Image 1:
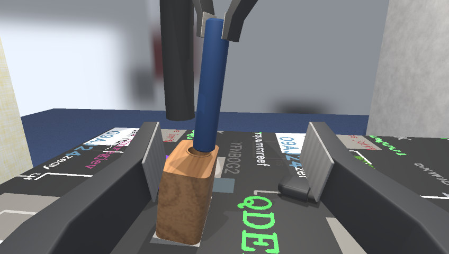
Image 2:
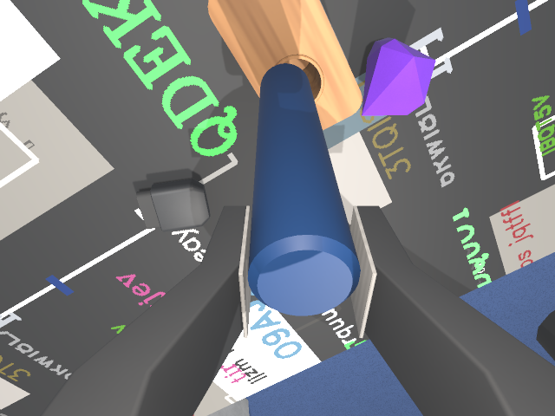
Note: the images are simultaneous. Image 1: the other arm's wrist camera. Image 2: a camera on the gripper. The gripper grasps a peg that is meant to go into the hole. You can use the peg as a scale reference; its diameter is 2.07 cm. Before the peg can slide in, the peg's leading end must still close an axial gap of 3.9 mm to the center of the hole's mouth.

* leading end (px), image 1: (203, 148)
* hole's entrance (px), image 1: (199, 150)
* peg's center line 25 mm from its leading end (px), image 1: (206, 122)
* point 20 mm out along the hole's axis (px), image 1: (201, 130)
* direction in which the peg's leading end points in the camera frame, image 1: [-0.13, 0.95, 0.28]
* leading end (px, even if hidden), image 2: (284, 87)
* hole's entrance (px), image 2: (296, 84)
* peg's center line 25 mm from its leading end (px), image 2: (287, 109)
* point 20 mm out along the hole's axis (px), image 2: (298, 100)
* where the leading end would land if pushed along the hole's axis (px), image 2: (284, 84)
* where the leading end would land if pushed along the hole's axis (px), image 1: (203, 152)
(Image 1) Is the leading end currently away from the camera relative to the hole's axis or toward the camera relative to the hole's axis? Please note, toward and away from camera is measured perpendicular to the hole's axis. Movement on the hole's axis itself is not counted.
toward
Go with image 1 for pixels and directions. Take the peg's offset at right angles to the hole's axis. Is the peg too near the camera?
Yes
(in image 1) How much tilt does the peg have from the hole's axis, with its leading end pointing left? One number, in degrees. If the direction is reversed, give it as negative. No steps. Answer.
-1
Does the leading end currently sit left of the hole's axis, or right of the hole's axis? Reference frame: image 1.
right
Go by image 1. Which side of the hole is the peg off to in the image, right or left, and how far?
Right, 4.0 mm
